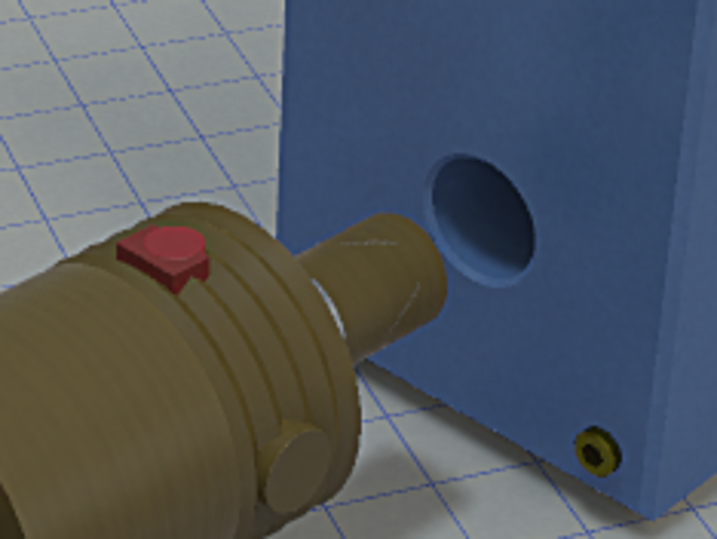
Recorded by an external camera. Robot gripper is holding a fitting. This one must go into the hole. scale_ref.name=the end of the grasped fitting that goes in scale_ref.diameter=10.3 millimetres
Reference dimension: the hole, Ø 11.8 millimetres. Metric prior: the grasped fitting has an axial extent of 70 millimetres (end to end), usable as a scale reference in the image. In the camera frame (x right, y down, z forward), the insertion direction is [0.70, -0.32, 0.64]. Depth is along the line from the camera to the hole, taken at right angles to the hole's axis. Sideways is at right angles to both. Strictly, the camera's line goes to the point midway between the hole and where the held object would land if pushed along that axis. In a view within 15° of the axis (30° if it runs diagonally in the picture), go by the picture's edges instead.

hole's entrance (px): [478, 220]
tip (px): [405, 266]
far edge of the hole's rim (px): [441, 243]
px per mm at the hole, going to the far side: 7.6
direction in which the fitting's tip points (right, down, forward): [0.72, -0.29, 0.63]
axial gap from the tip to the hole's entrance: 11.3 mm
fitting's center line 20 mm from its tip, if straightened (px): [245, 363]
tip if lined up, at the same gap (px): [396, 271]
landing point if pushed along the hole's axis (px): [487, 215]
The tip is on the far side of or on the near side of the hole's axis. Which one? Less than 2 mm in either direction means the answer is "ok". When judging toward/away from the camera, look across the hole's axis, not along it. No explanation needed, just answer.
ok
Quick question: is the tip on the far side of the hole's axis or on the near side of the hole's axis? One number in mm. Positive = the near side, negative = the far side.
1.3
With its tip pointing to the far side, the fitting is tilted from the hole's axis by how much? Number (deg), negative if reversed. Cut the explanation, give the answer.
-1
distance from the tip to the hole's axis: 1.3 mm
